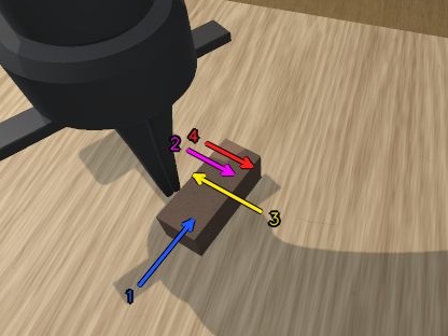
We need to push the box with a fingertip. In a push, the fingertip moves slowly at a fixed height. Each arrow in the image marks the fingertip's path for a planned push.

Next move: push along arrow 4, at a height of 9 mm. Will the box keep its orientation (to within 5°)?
No

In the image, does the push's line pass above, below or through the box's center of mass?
Above it

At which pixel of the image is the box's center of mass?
(213, 195)

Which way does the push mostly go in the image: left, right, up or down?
right
